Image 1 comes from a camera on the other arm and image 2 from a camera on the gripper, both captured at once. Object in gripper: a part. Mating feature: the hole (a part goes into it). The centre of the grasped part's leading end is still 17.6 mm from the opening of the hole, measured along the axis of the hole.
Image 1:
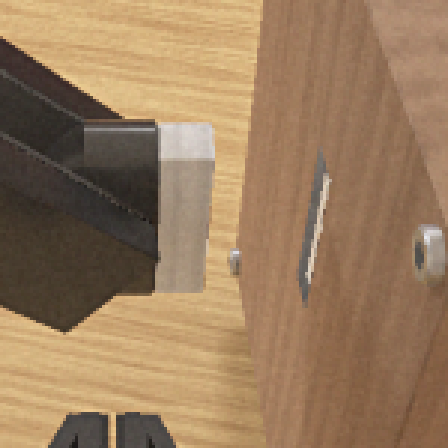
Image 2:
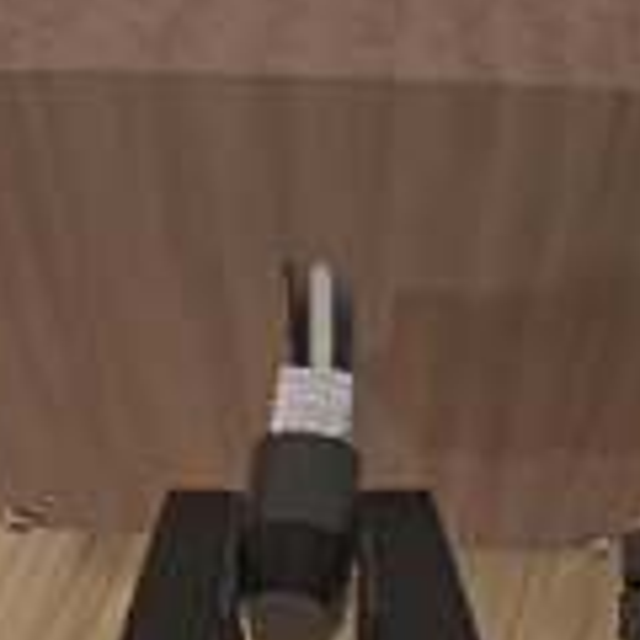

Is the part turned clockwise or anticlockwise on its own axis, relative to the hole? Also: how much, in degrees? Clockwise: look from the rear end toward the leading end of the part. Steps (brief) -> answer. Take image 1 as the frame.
Across its leading end, its midline runs from [206, 193] to [209, 230]
Matched to the hole, that would run from [206, 194] to [209, 230]
So it's rolled about 1° clockwise
Answer: clockwise, 1°
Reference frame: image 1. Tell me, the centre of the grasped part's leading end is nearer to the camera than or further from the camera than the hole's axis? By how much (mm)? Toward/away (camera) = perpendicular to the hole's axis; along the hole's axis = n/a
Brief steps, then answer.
Image 1: leading end at [207, 212], hole at [312, 231]
Image 2: leading end at [315, 431], hole at [321, 328]
Let g be the gap along the axis, d the offset away from image 1's camera, and s the offset downward in image 1
s ≈ -3.8 mm
In image 1 it looks 16.2 mm out along the axis: 0.98 g + 0.21 d = 16.2
In image 2 it looks 0.0 mm across the axis (right is positive): -0.66 d + 0.75 s = 0.0
Solving: g = 17.5 mm, d = -4.3 mm
Answer: nearer, 4.3 mm
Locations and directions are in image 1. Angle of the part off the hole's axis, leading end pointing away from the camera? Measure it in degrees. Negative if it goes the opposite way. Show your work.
If it were straight, the part would be seen about 83° from end-on
It's seen about 86° from end-on
Its rear end leans 86 - 83 = 3° further from the camera, so its leading end points nearer to the camera
Answer: -3
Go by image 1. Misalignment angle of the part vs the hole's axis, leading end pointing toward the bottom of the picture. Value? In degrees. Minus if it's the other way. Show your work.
Leading end at [207, 212]
10 mm back along its center line: [144, 211]
If it were straight, that would be at [144, 215]
The difference has a component of 3.3 px toward the top of the picture
At about 6.38 px/mm, that's 3.3 / 6.38 = 0.5 mm
Its rear end leans asin(0.5 / 10) = 3° that way, so its leading end points toward the bottom of the picture
Answer: 3
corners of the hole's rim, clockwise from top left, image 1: [319, 143], [329, 180], [304, 311], [296, 274]
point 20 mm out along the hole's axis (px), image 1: [190, 236]
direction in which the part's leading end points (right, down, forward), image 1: [1.00, 0.00, 0.03]
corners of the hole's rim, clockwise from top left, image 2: [285, 259], [356, 262], [352, 388], [291, 386]
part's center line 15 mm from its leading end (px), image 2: [299, 548]
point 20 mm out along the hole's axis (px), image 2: [313, 471]
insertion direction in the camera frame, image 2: [0.06, -0.87, 0.50]
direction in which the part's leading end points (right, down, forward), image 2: [0.13, -0.86, 0.49]
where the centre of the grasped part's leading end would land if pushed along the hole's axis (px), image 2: [323, 304]
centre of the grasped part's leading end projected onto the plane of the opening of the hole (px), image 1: [316, 207]
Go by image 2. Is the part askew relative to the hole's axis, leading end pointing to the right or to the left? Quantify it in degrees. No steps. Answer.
right, 4°
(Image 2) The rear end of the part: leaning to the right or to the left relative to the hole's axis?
left
